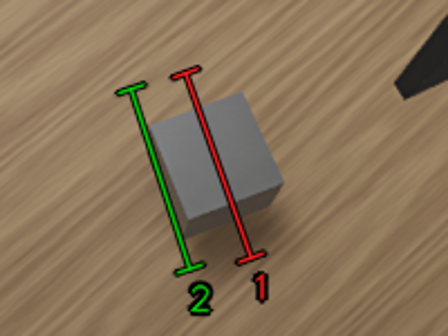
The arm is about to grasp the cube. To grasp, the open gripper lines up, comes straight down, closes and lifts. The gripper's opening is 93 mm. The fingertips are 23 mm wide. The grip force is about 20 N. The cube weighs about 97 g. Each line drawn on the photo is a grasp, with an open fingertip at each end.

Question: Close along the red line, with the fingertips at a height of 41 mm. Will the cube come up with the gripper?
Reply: Yes.
